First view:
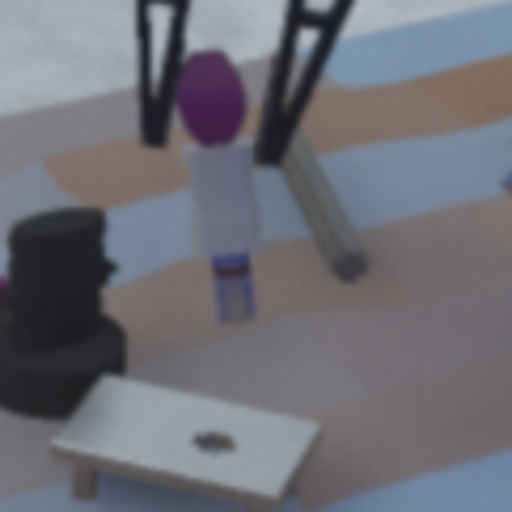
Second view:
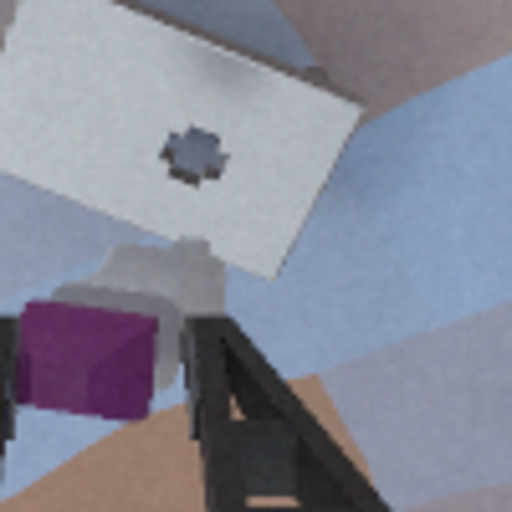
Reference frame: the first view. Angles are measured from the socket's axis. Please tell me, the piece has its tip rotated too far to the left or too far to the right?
Too far to the right.
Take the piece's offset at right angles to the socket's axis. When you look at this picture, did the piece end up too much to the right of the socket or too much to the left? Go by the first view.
right
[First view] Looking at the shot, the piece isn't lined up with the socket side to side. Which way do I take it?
Left
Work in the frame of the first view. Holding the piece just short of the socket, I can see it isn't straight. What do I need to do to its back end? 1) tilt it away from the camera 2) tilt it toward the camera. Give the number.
2
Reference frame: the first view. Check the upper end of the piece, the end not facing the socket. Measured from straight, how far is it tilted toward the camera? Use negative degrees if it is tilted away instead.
-17°
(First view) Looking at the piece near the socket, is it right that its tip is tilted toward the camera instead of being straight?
Yes
